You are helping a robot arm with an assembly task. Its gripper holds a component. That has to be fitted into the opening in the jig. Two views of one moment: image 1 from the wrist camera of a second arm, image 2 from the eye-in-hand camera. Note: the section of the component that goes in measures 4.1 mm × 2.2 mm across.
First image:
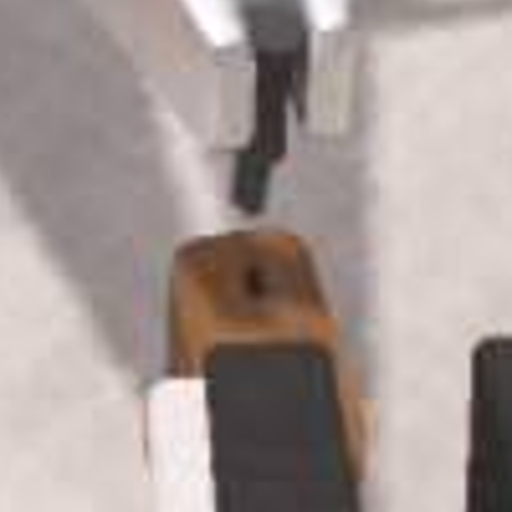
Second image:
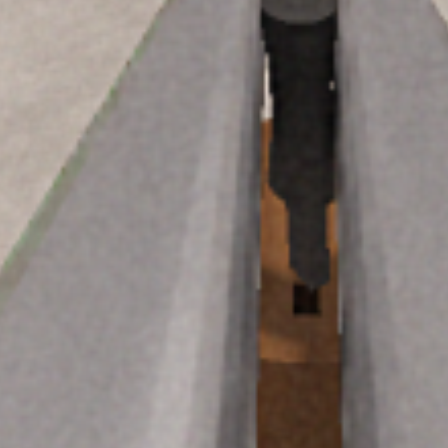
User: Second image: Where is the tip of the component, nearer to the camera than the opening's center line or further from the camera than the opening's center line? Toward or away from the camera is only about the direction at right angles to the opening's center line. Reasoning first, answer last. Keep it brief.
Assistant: The second image: tip at (309, 274), opening at (307, 299)
The first image: tip at (247, 206), opening at (255, 281)
Let g be the gap along the axis, d the offset away from the second image's camera, and s the offset to the right in the second image
s ≈ 0.2 mm
In the second image it looks 2.4 mm out along the axis: 0.69 g + 0.72 d = 2.4
In the first image it looks 9.3 mm out along the axis: 0.59 g - 0.77 d - 0.24 s = 9.3
Solving: g = 9.0 mm, d = -5.3 mm
=> nearer
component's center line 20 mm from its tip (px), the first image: (261, 103)
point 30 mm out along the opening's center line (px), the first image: (268, 132)
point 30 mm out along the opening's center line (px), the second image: (308, 73)
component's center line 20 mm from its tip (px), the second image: (302, 117)
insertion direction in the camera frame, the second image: [0.00, 0.80, 0.60]
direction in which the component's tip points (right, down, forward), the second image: [0.04, 0.80, 0.60]
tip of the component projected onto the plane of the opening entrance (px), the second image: (309, 337)
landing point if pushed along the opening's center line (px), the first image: (244, 249)
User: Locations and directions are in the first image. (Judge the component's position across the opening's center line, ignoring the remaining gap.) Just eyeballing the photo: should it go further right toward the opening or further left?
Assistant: It should go further right.
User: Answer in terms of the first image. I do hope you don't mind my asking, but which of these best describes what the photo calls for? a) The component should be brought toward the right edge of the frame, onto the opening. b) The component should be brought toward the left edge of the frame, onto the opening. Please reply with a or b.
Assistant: a
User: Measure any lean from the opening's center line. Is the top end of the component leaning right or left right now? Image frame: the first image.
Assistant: Right
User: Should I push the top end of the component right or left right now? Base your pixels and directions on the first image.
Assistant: Left
